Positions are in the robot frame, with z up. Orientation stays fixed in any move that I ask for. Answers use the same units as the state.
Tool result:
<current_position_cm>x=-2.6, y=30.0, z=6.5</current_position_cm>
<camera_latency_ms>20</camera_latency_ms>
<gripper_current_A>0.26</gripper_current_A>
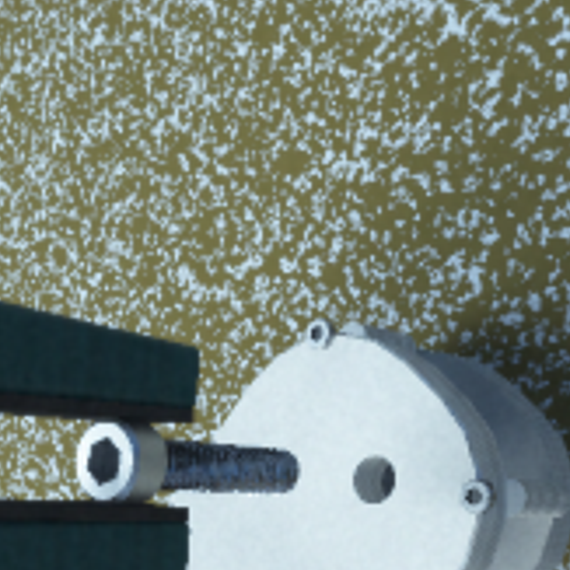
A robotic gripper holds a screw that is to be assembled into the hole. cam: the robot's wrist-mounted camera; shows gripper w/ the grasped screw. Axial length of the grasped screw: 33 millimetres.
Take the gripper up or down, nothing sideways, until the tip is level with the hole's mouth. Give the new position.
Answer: x=-2.6, y=30.0, z=5.0
